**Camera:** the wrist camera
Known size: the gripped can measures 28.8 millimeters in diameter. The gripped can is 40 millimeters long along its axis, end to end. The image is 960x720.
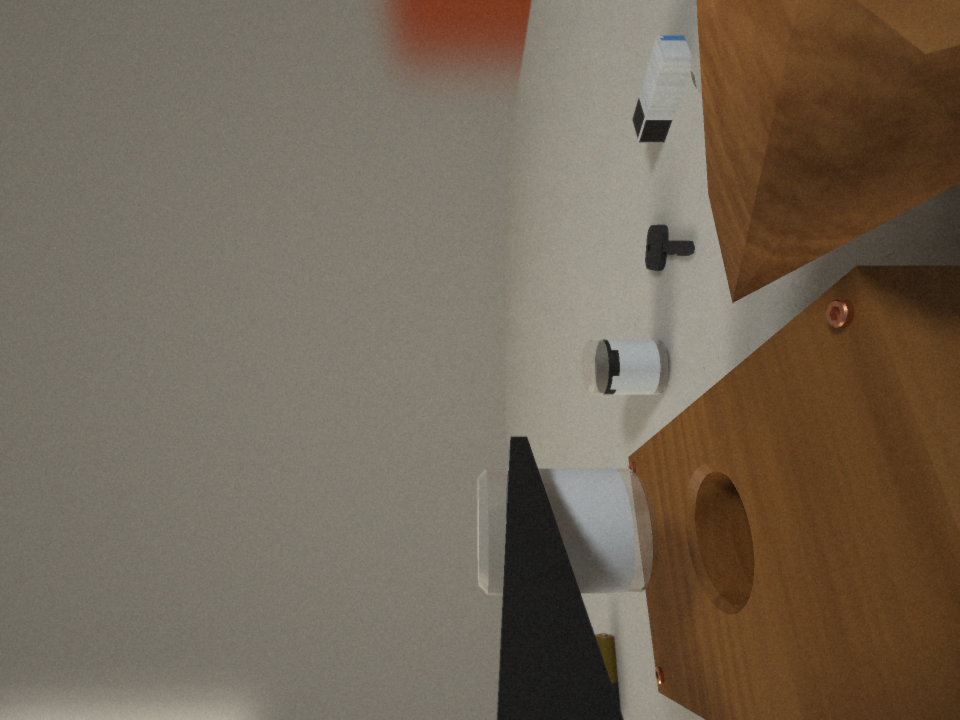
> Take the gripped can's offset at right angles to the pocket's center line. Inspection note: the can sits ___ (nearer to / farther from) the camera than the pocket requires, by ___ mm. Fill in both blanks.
Nearer to, 2.7 mm
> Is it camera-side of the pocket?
Yes.
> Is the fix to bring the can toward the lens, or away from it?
Away from the lens, 2.7 mm.
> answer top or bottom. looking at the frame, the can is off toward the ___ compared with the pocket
top
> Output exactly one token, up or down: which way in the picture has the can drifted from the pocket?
up
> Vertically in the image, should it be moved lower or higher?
Lower
